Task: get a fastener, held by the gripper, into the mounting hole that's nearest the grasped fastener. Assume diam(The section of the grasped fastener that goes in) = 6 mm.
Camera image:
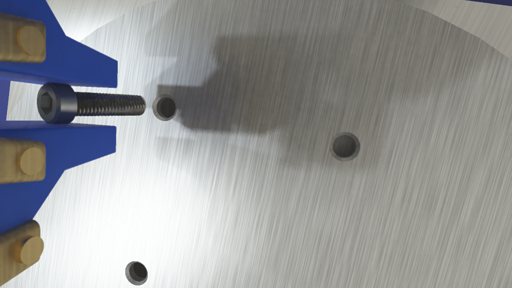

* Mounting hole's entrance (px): [164, 107]
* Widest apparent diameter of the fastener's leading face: 20 px
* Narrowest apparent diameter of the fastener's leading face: 14 px
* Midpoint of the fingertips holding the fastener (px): [77, 104]
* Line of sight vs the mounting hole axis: 27.0°
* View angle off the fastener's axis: 49.9°
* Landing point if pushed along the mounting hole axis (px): [156, 106]
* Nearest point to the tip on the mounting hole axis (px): [148, 106]
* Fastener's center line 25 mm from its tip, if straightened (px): [75, 100]
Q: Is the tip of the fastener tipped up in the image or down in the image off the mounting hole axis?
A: Up
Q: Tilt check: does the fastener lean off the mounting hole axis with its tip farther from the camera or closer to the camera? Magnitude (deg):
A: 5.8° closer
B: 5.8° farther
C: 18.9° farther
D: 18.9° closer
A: D
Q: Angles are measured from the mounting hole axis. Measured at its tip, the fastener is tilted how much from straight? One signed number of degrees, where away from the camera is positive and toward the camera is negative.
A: -18.9°
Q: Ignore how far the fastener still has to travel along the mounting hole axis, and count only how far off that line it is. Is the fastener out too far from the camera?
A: Yes
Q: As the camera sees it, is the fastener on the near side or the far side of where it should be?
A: the far side
